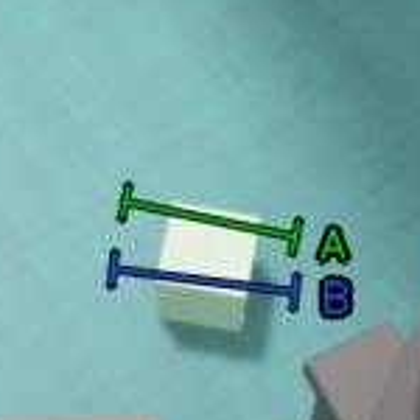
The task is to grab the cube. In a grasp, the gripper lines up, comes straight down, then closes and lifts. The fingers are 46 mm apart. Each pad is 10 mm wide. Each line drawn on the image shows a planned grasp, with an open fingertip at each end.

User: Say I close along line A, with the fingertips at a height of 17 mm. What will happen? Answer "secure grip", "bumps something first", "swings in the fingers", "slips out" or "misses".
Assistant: secure grip
